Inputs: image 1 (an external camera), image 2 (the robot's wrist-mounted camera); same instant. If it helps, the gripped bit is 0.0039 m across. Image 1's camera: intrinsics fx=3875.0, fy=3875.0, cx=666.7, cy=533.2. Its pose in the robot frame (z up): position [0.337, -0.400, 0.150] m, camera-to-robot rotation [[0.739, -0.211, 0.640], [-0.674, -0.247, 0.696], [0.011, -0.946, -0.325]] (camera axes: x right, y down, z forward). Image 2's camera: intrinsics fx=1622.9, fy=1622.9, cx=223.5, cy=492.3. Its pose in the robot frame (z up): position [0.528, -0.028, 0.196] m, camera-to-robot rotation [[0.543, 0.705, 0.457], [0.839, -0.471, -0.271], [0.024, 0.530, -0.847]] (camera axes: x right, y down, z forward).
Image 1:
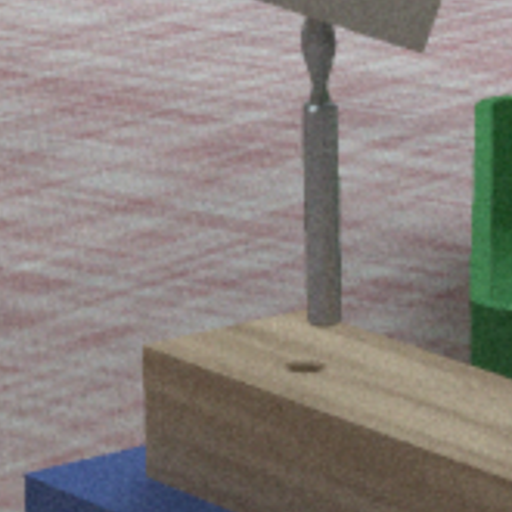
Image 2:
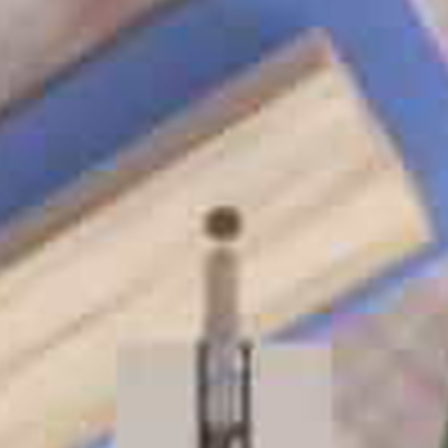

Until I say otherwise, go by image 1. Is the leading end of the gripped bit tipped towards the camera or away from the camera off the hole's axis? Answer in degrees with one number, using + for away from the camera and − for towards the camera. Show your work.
If it were straight, the gripped bit would be seen about 74° from end-on
It's seen about 73° from end-on
Its back end leans 74 - 73 = 1° towards the camera, so its leading end points away from the camera
Final answer: 1
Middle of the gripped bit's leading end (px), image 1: (324, 322)
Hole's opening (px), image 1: (305, 367)
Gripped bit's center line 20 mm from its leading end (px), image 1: (320, 149)
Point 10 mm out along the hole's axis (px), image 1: (303, 281)
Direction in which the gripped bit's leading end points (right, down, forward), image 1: [-0.01, 0.94, 0.35]
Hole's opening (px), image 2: (222, 225)
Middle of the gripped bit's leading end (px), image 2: (221, 261)
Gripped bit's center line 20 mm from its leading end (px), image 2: (221, 342)
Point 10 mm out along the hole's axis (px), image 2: (224, 261)
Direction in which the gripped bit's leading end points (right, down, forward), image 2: [0.00, -0.52, 0.85]
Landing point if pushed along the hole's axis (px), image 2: (220, 243)
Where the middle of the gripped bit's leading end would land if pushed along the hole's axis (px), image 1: (325, 366)
